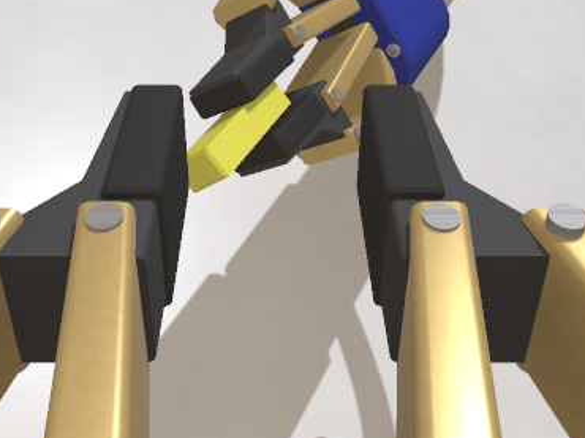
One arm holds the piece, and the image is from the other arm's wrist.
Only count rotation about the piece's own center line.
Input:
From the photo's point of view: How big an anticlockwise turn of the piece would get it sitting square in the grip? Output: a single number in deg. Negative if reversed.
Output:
-7
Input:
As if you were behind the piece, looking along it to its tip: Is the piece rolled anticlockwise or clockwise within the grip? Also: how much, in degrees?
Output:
Clockwise, 7°
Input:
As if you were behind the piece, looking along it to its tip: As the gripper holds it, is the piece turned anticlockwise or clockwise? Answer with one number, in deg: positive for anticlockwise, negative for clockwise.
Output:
-7
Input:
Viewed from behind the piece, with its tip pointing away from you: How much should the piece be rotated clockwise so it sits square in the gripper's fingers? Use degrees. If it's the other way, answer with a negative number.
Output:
-7
